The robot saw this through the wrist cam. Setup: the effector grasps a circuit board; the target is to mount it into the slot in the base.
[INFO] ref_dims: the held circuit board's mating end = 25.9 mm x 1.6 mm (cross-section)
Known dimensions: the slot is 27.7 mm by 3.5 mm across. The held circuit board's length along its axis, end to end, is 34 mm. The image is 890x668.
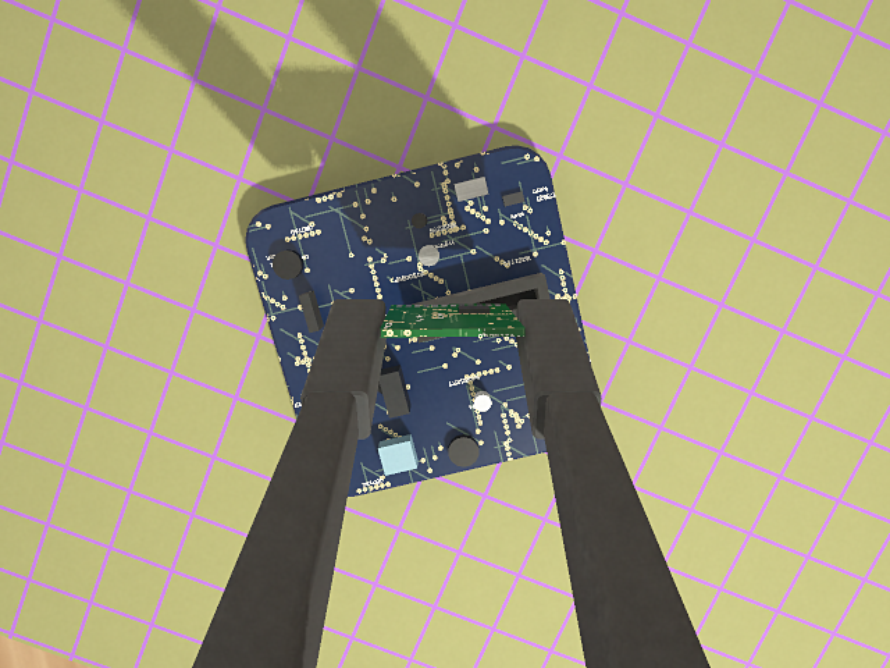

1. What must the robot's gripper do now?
Twist the circuit board 14 deg anticlockwise, as seen from its back end. Move the circuit board 7.7 mm to the right and 1.4 mm toward the bottom of the picture. Then guide it straight in.
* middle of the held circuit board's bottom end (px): (448, 307)
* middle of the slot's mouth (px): (481, 309)
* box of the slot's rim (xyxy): [423, 288, 539, 330]
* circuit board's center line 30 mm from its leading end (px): (452, 328)
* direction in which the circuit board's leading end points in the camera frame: [-0.02, -0.18, 0.98]
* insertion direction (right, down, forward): [0.00, -0.18, 0.98]
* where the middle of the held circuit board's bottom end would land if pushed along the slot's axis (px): (448, 303)
